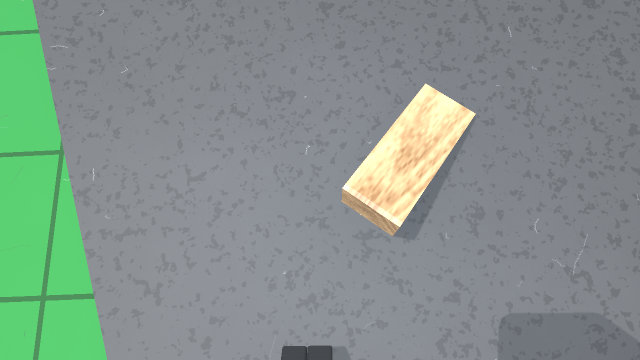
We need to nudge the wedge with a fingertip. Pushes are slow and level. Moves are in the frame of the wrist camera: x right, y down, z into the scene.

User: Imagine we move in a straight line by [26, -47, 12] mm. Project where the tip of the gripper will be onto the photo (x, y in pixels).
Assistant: [379, 211]

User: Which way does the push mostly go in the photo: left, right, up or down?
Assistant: up

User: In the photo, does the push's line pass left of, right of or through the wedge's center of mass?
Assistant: Through it

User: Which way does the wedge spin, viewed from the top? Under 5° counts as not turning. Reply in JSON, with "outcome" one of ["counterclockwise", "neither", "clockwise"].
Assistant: {"outcome": "neither"}
